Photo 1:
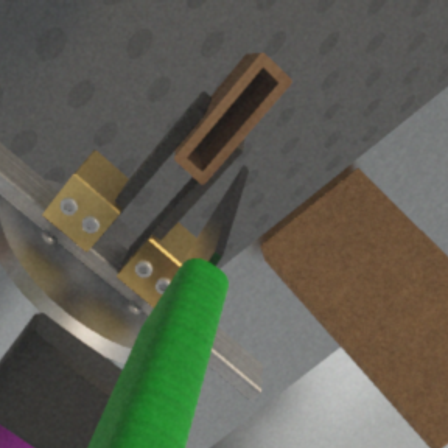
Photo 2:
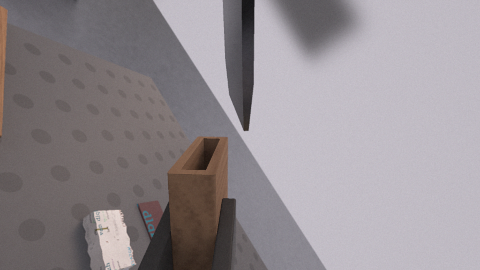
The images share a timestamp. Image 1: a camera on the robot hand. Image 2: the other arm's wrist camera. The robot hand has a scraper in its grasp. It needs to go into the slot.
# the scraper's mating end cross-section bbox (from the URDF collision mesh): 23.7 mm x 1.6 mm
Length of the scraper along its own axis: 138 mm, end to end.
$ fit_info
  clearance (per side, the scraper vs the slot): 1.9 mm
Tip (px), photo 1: x=222, y=201
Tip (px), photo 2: x=237, y=109
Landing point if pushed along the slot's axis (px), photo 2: x=236, y=172
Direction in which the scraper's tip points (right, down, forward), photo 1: [0.22, -0.56, 0.80]
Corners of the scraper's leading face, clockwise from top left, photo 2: x=229, y=94, x=232, y=94, x=248, y=130, x=243, y=131
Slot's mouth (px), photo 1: x=231, y=121
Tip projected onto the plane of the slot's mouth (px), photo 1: x=219, y=191

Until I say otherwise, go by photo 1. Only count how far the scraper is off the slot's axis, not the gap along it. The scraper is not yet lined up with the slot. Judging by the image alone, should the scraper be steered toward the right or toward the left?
Toward the right

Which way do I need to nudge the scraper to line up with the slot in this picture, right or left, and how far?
Right, 2.1 mm
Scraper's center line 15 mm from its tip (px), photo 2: x=235, y=27

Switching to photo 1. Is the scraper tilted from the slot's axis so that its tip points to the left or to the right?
Right

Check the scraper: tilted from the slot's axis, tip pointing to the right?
Yes

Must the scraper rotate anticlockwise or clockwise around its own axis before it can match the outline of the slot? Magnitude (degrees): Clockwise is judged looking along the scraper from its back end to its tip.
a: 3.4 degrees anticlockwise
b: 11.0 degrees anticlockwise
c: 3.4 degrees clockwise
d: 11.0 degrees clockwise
d

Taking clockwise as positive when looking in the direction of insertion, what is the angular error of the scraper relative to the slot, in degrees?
-11.0°

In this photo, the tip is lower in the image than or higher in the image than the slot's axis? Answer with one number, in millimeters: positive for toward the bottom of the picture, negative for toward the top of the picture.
17.1

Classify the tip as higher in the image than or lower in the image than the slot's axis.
Lower
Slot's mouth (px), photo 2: x=204, y=150

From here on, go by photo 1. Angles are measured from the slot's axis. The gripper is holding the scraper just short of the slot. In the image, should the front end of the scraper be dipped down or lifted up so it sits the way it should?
down

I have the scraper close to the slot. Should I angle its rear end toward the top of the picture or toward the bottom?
Top
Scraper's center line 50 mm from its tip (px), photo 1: x=188, y=294
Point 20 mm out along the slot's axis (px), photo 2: x=203, y=75
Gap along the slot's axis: 13.5 mm

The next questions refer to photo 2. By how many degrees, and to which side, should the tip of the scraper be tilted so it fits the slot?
2.9° to the left

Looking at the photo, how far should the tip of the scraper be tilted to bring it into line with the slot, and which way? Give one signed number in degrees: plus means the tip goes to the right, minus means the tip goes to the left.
-2.9°
